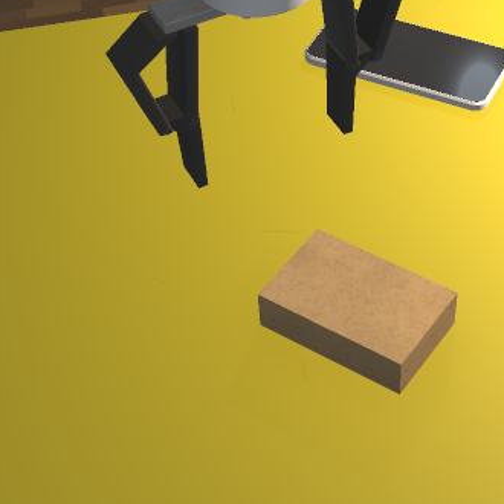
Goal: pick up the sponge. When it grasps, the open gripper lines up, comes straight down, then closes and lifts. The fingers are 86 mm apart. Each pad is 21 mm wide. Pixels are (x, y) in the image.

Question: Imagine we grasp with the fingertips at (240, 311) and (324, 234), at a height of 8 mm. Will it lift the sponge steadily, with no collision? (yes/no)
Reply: no
